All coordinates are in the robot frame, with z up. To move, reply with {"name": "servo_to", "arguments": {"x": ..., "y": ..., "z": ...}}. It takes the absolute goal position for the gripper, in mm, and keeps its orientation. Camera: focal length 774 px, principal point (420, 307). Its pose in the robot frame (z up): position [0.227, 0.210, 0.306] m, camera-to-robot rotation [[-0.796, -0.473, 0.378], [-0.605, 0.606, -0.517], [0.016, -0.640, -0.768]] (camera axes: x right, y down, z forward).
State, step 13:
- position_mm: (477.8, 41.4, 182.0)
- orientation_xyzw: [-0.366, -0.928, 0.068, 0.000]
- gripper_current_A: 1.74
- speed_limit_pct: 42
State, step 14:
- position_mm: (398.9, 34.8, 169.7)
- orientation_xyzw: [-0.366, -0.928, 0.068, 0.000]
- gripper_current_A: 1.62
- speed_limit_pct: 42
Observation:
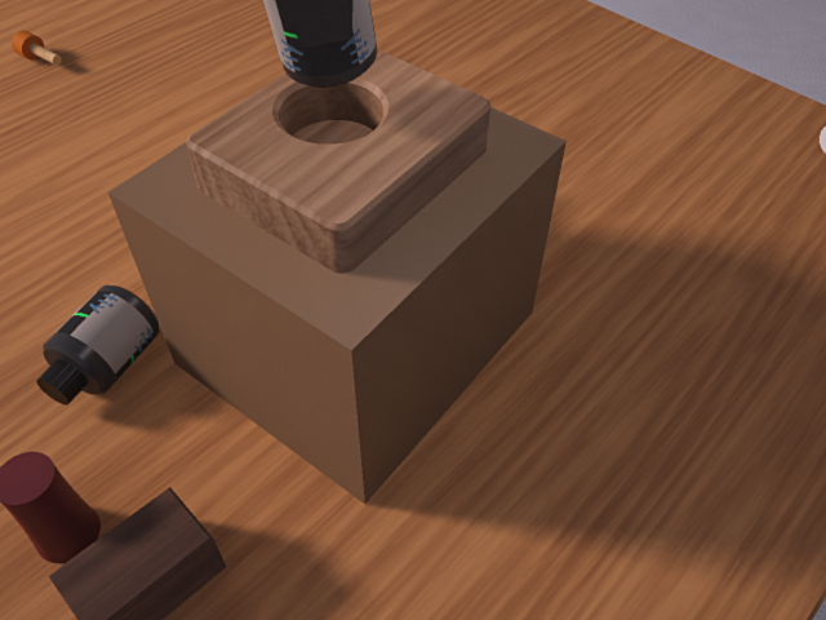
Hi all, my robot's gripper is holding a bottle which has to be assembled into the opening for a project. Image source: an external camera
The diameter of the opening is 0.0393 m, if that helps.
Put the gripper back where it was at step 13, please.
{"name": "servo_to", "arguments": {"x": 477.8, "y": 41.4, "z": 182.0}}
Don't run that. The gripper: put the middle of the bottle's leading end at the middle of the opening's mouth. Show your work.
Now at (398.9, 34.8, 169.7)
Move by (-1.1, 3.3, -17.8)
x: 398.9 - 1.1 = 397.8
y: 34.8 + 3.3 = 38.1
z: 169.7 - 17.8 = 151.9
=> {"name": "servo_to", "arguments": {"x": 397.8, "y": 38.1, "z": 151.9}}
